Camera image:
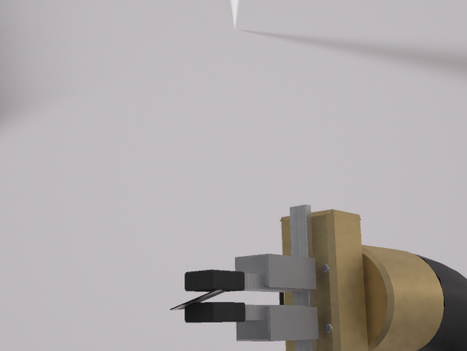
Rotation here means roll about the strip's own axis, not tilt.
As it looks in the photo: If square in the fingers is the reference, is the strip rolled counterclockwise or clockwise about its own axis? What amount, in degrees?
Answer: 20.8° counterclockwise

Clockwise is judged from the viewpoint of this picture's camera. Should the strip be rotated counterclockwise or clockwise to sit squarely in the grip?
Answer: clockwise

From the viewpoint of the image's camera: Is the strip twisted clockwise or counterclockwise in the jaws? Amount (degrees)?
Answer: 20.8° counterclockwise
